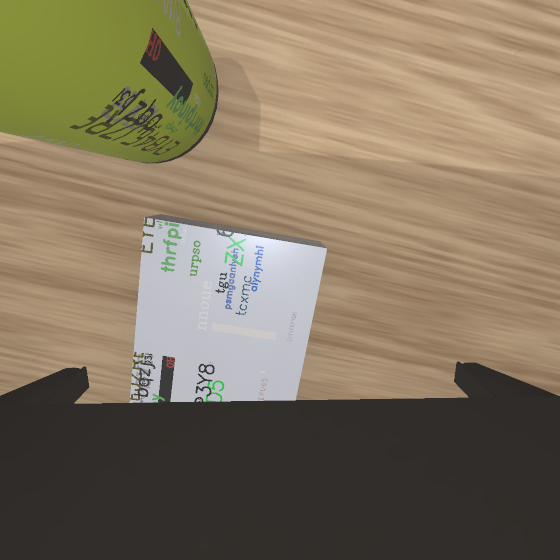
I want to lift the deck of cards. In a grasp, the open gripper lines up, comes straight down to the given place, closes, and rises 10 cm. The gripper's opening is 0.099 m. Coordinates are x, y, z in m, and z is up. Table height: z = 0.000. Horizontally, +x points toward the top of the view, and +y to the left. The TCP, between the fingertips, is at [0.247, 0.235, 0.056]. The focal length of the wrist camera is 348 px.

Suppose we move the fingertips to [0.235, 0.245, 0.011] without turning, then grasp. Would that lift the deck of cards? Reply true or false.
true

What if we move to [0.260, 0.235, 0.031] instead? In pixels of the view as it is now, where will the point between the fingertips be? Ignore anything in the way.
[273, 301]

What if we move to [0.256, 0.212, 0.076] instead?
[387, 382]

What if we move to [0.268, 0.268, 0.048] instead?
[155, 293]

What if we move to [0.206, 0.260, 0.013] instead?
[214, 412]

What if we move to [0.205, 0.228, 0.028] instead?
[293, 436]

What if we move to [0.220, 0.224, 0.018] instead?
[302, 388]

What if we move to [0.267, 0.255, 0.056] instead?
[195, 306]

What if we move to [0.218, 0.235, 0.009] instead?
[273, 379]
